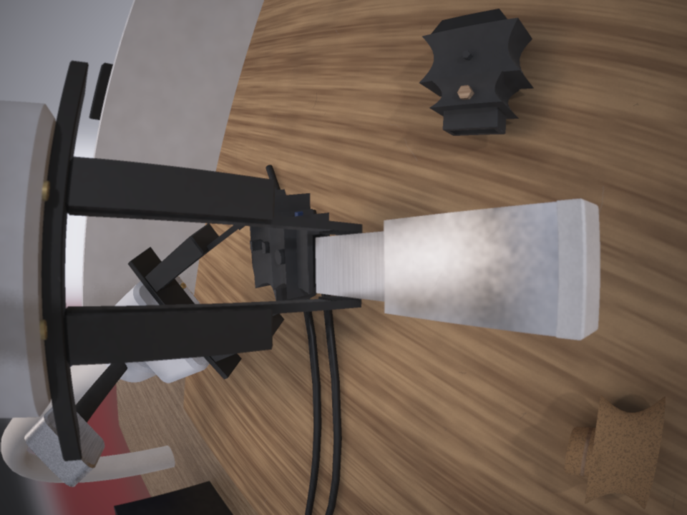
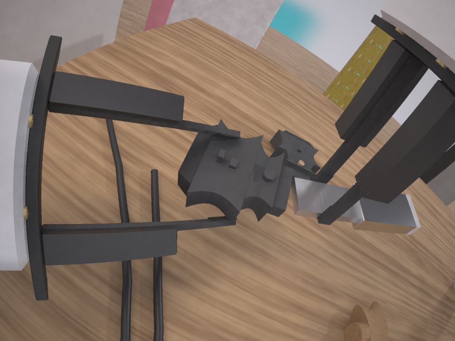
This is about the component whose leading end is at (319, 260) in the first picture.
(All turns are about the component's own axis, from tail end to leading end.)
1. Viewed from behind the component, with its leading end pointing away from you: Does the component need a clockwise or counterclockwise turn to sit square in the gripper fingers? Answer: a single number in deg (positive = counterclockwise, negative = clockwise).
-29.9
